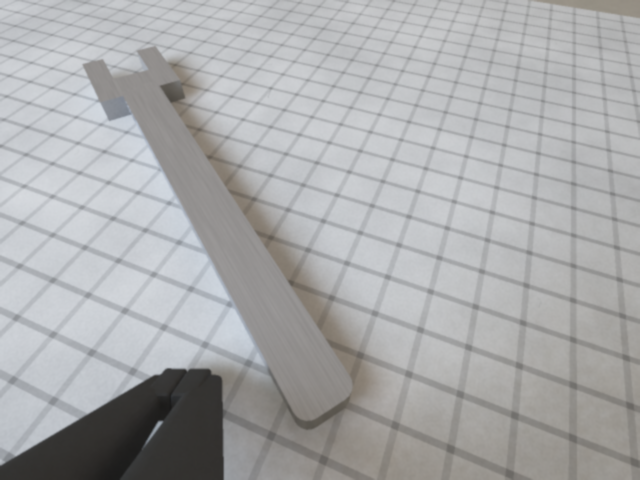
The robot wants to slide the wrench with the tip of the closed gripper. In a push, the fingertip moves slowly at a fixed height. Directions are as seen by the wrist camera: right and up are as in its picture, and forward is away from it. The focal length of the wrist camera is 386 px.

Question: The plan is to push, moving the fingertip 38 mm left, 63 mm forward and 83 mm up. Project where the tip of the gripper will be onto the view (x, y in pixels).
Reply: (152, 147)

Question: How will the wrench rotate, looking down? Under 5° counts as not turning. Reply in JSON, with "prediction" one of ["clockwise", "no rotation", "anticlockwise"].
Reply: {"prediction": "no rotation"}

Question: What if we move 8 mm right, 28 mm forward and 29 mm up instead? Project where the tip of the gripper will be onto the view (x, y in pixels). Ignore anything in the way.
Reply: (235, 273)

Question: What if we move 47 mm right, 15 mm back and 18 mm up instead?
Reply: (354, 328)
